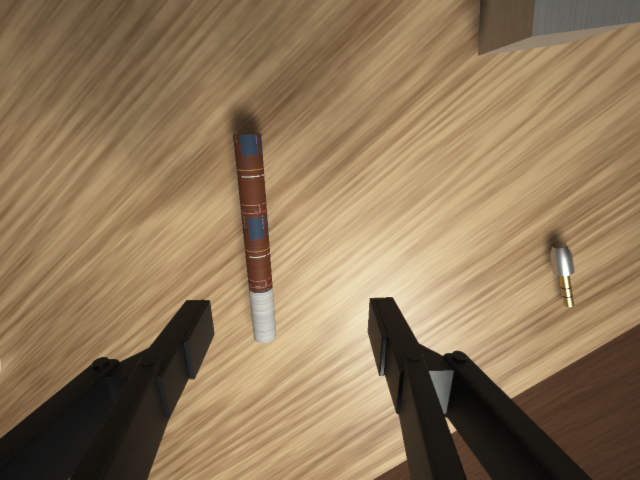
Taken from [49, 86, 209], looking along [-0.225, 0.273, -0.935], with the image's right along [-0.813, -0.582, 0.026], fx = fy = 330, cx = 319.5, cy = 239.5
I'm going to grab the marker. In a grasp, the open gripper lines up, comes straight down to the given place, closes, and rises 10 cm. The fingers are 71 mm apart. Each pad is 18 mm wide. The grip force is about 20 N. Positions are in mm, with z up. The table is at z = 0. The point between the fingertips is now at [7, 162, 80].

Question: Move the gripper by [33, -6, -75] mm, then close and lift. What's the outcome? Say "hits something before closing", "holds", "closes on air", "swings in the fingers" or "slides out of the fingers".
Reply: holds
